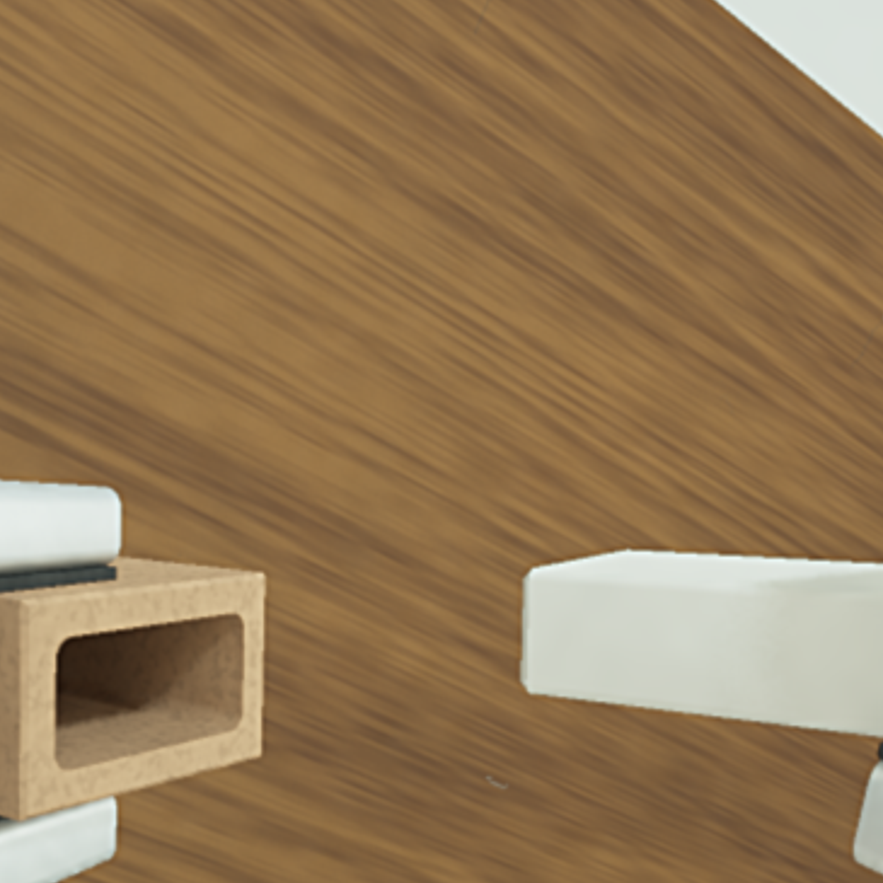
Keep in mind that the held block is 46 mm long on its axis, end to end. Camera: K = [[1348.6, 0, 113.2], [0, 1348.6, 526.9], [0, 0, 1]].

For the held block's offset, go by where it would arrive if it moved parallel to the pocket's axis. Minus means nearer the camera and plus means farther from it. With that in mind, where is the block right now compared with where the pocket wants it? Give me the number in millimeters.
+12 mm
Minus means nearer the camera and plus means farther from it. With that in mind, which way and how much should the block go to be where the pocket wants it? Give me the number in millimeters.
-12 mm
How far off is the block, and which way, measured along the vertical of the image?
10 mm toward the top
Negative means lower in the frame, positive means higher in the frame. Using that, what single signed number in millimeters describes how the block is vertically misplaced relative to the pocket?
+10 mm
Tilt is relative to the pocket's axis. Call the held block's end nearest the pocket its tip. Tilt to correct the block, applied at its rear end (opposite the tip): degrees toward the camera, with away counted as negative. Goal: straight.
5°
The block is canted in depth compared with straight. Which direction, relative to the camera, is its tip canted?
Toward the camera
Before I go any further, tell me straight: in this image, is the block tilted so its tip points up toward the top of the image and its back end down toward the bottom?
No
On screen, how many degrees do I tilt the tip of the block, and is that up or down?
2°, up
